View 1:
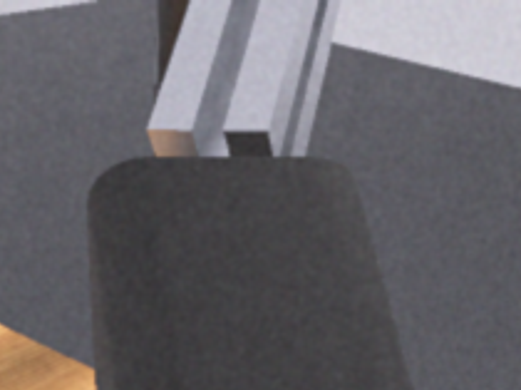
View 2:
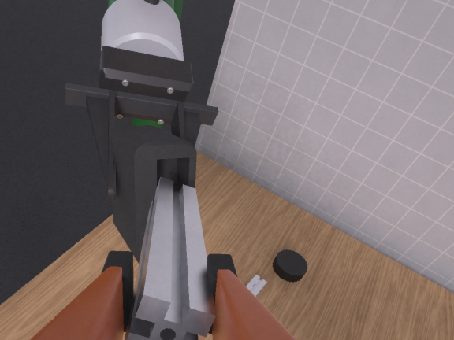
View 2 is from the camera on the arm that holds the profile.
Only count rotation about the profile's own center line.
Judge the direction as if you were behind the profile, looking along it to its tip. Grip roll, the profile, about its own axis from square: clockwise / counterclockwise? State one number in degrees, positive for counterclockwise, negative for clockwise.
-17
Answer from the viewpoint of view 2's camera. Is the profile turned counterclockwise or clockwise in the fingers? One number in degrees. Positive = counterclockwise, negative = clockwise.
-17
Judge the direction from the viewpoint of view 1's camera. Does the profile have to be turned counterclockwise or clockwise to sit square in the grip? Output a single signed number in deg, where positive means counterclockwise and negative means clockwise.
-17
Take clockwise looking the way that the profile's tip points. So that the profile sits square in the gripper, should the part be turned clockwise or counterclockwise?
Counterclockwise
